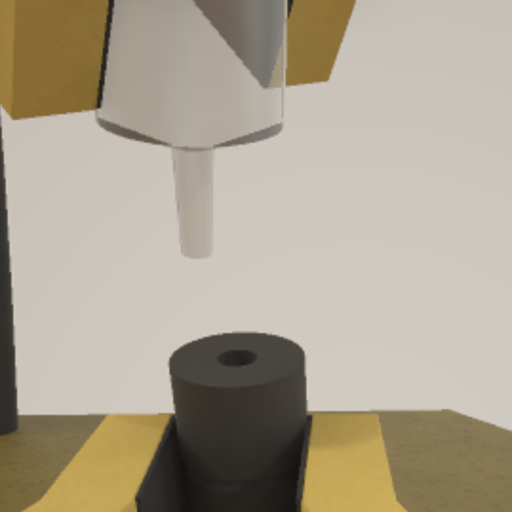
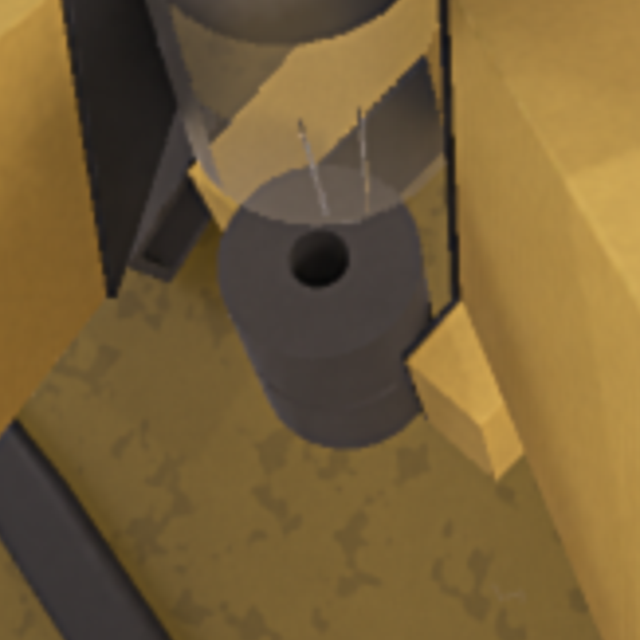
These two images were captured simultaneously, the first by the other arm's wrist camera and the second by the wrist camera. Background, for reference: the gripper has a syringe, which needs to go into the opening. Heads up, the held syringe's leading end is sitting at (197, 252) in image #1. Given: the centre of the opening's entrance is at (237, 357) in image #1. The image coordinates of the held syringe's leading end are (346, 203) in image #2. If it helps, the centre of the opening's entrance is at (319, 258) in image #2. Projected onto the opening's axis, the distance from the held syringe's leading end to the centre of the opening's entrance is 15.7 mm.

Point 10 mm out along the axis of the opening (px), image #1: (231, 289)
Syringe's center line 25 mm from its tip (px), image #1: (188, 40)
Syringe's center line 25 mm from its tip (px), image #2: (315, 40)
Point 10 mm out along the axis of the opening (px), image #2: (307, 217)
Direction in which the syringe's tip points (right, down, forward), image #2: [0.03, 0.60, 0.80]
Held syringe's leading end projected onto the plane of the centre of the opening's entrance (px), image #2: (362, 269)
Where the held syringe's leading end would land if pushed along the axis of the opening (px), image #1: (208, 363)
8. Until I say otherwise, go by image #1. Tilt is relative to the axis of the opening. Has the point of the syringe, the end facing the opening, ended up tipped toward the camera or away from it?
Away from it
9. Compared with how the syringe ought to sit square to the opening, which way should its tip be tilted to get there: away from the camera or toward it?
Toward it
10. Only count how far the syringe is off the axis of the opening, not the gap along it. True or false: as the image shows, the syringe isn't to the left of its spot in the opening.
False
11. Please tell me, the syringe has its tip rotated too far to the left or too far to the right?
Too far to the left.
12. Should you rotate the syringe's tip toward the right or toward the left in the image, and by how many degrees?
Toward the right, 3°
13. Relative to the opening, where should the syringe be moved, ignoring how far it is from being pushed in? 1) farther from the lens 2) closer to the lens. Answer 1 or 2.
1
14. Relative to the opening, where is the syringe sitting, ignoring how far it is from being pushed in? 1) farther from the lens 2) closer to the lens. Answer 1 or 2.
2
